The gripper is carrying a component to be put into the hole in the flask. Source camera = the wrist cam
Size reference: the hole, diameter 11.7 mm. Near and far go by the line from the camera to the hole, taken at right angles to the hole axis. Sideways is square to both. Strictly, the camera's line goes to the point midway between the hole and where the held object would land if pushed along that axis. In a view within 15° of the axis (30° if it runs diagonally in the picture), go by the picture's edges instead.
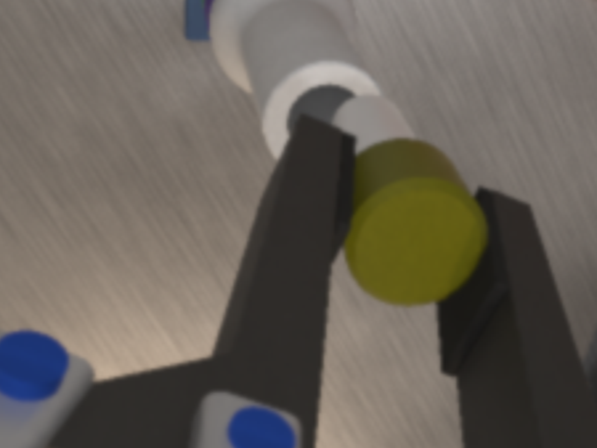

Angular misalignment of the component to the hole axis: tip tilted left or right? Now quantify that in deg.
2° right
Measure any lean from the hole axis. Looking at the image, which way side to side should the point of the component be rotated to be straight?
Left
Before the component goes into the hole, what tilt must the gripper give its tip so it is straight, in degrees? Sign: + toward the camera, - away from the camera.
+2°
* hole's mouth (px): (326, 122)
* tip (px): (367, 128)
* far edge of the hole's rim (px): (343, 154)
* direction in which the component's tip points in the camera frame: [-0.17, -0.37, 0.91]
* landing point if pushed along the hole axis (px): (356, 109)
